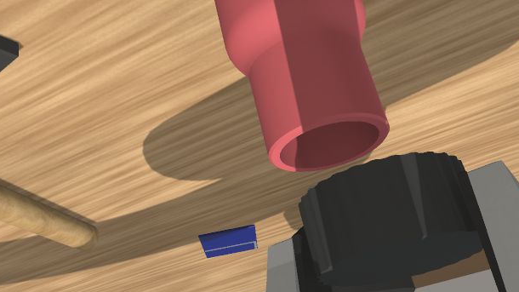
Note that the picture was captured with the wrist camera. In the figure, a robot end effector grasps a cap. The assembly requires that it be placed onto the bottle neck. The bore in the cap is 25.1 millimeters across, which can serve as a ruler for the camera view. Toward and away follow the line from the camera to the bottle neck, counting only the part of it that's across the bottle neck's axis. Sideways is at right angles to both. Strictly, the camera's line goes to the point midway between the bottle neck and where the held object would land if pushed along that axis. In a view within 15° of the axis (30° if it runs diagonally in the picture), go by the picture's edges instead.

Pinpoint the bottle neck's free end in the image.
(329, 146)
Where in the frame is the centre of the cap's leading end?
(378, 189)
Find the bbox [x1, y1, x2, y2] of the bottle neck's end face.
[271, 116, 387, 171]
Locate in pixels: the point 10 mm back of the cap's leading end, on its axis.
(395, 239)
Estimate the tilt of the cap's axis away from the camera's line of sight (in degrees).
71.6 degrees
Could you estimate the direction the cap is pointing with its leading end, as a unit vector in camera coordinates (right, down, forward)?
[-0.15, -0.86, 0.48]
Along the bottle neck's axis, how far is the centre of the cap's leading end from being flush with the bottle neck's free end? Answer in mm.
8.1 mm
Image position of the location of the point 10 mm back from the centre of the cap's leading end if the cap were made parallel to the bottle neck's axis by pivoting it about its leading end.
(395, 239)
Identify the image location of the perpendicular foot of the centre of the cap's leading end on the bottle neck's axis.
(341, 185)
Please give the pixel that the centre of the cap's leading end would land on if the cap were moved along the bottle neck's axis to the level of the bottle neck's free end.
(365, 151)
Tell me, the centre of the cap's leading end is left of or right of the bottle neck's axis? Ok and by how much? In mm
right, 6.3 mm
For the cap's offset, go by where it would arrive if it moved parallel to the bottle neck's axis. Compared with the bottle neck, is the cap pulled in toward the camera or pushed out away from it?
Pushed out
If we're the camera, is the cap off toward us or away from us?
away from us
